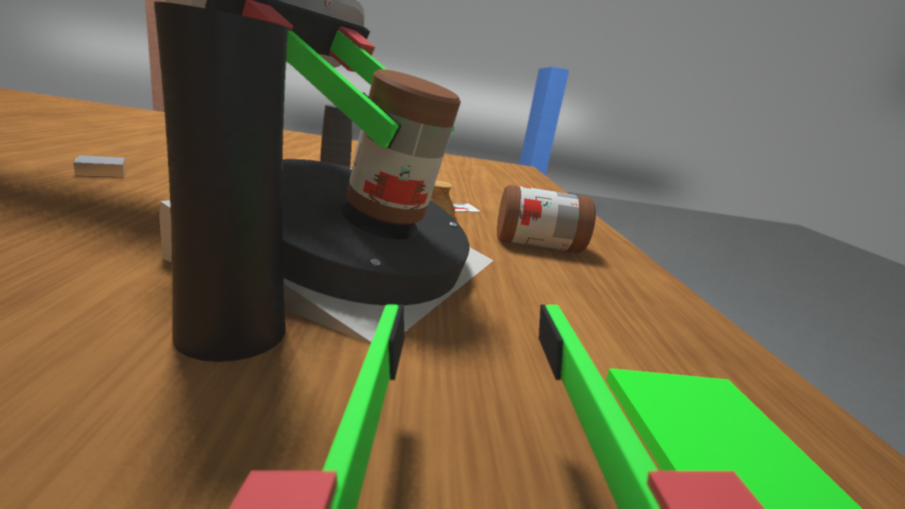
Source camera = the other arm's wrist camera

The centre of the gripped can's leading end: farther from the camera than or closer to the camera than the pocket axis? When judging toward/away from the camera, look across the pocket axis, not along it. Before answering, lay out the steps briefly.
Leading end at [385, 206], pocket at [380, 218]
Gap along the axis ≈ 11.5 mm
Pushed straight in, it lands at [380, 223]
Its miss has a component of 4.2 px closer to the camera
Scale that way ≈ 0.65 px/mm
Offset = 4.2 / 0.65 = 6.5 mm
So: closer
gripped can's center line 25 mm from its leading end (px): [396, 168]
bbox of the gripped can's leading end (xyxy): [349, 190, 420, 224]
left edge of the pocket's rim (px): [341, 206]
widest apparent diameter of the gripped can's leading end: 74 px
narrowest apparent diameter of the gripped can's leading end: 29 px
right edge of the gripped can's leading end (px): [420, 216]
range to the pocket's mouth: 28.6 cm
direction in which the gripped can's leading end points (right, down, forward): [-0.31, 0.84, 0.44]
